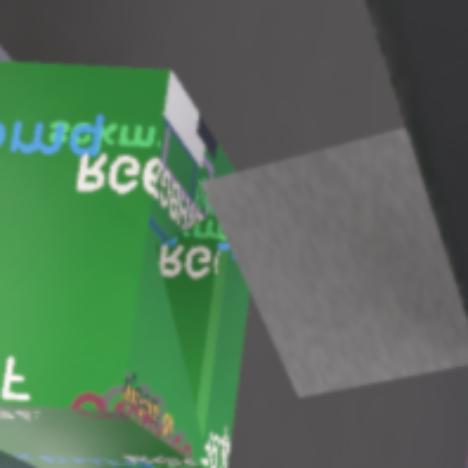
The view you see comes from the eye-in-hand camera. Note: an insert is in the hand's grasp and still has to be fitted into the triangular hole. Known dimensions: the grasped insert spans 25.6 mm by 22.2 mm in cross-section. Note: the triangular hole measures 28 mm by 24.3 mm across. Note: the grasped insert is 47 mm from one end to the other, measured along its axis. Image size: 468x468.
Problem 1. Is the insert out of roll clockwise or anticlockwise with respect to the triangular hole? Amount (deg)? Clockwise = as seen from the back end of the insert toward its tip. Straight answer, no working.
Clockwise, 18°
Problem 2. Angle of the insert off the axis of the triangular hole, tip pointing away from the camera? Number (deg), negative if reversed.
20
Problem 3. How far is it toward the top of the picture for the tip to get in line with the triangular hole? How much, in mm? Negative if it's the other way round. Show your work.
Tip at (280,263), triangular hole at (200,295)
Gap along the axis ≈ 12.8 mm
Pushed straight in, it lands at (164,257)
Its miss has a component of 36.1 px toward the top of the picture
Scale that way ≈ 8.77 px/mm
Offset = 36.1 / 8.77 = 4.1 mm
Answer: -4.1
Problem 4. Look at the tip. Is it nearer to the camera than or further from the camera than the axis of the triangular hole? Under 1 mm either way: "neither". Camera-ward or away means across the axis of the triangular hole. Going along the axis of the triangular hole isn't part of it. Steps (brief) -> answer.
Tip at (280,263), triangular hole at (200,295)
Gap along the axis ≈ 12.8 mm
Pushed straight in, it lands at (164,257)
Its miss has a component of 37.1 px nearer to the camera
Scale that way ≈ 2.65 px/mm
Offset = 37.1 / 2.65 = 14.0 mm
Answer: Nearer
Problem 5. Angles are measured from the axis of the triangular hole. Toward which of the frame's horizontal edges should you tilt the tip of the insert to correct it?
Toward the top edge
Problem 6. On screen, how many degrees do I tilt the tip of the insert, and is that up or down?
14°, up
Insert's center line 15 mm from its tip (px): (400,235)
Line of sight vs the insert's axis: 58°
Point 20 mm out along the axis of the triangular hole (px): (367,305)
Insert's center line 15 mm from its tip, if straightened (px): (417,271)
